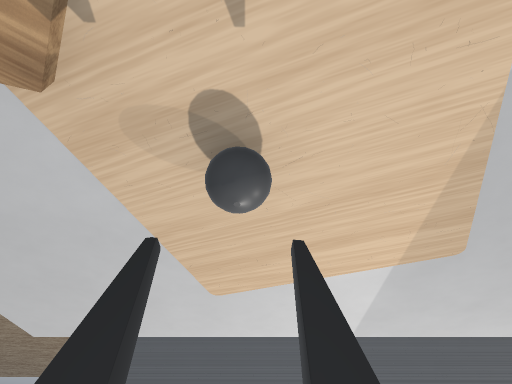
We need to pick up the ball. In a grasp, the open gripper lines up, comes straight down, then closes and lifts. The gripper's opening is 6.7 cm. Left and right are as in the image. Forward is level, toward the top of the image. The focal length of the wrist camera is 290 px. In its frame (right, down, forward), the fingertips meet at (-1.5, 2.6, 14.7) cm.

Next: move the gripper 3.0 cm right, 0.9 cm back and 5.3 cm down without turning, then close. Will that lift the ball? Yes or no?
No
